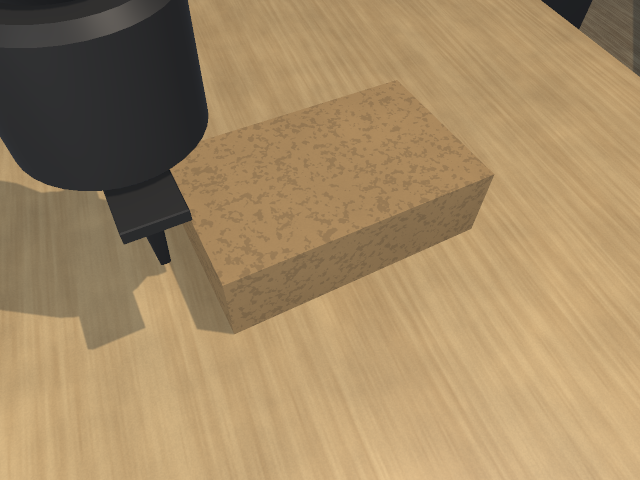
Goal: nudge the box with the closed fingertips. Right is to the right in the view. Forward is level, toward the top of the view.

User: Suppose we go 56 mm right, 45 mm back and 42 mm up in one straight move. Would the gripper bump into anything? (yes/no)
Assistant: yes
